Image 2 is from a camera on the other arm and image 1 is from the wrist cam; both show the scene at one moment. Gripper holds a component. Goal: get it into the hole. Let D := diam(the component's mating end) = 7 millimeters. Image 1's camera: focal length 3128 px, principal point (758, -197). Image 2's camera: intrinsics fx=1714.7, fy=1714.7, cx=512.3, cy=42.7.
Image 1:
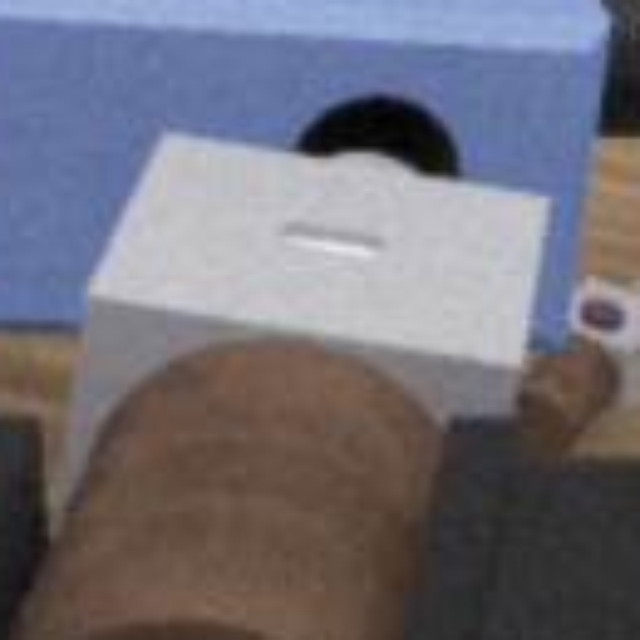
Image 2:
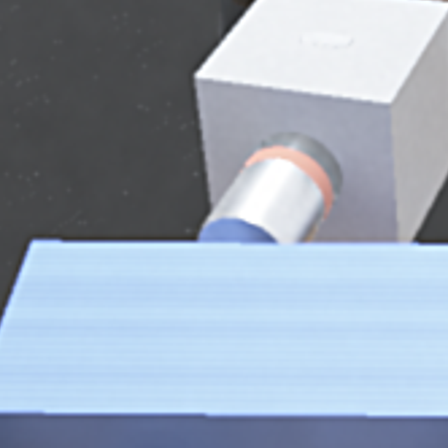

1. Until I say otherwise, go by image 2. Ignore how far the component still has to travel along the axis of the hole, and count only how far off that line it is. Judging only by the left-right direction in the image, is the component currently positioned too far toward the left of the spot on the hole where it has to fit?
No
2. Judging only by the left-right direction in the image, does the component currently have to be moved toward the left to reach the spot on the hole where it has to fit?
Yes
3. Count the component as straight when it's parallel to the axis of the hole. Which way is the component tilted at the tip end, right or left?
Left
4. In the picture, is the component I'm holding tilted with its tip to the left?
Yes
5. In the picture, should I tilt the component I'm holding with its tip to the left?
No
